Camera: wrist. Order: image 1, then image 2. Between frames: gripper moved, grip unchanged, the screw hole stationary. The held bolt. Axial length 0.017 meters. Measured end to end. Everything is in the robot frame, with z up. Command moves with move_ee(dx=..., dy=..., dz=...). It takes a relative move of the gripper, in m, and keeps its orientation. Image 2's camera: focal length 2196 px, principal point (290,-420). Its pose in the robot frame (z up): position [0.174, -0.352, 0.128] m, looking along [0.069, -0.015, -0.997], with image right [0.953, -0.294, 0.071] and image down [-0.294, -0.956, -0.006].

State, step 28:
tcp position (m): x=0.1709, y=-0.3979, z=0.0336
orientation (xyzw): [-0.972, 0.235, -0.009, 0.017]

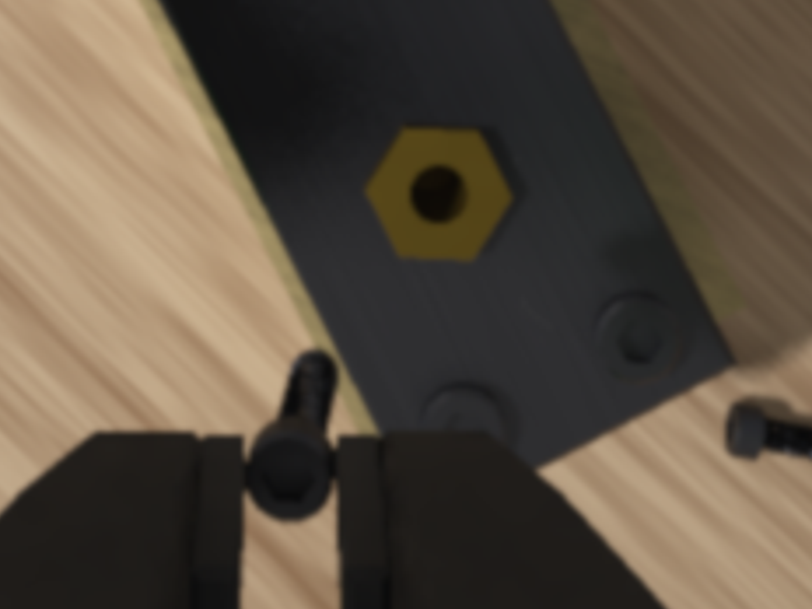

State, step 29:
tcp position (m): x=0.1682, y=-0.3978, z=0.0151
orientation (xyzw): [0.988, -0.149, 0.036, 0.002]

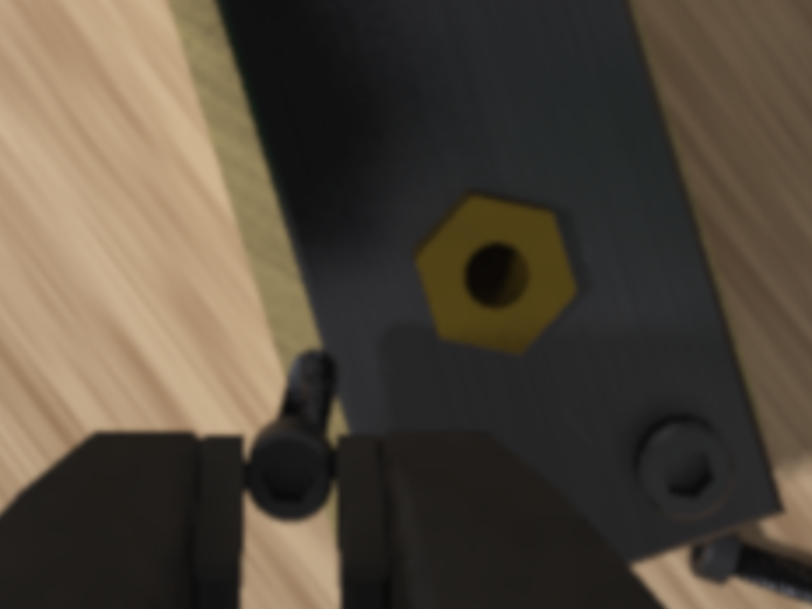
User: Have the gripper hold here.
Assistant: move_ee(dx=0.0000, dy=0.0000, dz=0.0000)

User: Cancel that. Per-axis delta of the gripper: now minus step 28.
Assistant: x=-0.0027, y=0.0001, z=-0.0185
